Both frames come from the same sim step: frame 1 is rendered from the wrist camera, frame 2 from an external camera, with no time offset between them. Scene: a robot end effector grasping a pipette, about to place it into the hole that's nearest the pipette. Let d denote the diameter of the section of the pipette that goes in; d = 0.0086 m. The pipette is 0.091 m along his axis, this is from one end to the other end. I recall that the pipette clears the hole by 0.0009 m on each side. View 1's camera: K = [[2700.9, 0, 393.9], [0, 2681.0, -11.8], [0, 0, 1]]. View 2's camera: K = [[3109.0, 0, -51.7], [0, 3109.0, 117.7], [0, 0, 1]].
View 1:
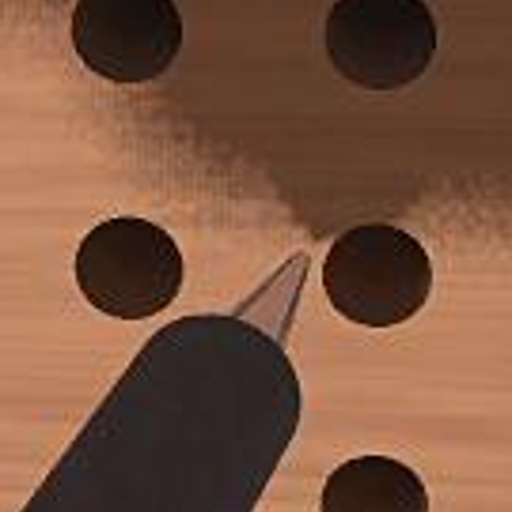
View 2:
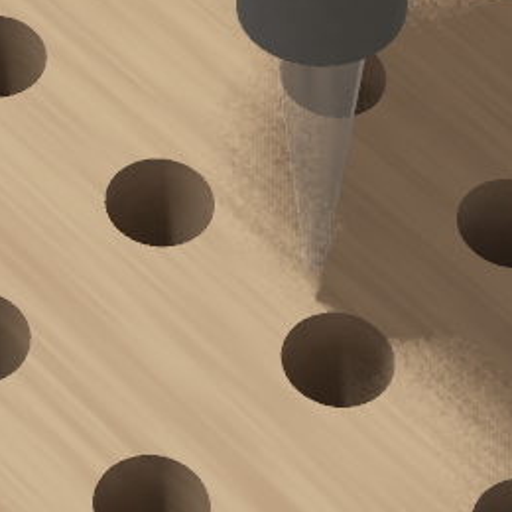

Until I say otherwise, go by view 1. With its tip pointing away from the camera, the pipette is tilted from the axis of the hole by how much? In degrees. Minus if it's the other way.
-1.4
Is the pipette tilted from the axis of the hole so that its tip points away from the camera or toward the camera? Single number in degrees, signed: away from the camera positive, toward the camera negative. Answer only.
-1.4
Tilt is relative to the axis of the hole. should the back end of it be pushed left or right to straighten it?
right
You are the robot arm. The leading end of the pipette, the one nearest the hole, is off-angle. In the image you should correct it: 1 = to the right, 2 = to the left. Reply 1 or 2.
2
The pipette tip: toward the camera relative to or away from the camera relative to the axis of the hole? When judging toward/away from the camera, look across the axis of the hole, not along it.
Toward
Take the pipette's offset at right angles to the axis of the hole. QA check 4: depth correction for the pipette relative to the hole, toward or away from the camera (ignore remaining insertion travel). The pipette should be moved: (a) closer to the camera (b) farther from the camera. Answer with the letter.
b
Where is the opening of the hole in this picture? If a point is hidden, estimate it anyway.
[377, 275]
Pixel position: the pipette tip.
[301, 259]
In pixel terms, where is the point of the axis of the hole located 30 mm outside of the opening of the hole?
[356, 397]
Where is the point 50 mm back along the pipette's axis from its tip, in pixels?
[161, 479]
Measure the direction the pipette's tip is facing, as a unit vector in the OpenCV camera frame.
[0.18, -0.23, 0.96]
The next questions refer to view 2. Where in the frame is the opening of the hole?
[338, 359]
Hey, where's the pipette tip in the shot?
[314, 265]
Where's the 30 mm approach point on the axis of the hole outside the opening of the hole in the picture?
[378, 160]
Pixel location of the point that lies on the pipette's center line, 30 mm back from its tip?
[320, 33]
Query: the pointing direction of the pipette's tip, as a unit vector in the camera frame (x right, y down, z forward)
[0.07, 0.68, 0.73]
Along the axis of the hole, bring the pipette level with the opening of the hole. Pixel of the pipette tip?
[309, 295]
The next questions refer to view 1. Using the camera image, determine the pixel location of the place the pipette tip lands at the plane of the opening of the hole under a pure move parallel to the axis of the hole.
[306, 242]
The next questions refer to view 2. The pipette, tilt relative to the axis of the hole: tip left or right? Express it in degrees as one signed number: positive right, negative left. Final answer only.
+5.9
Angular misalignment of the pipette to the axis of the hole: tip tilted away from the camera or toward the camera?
Toward
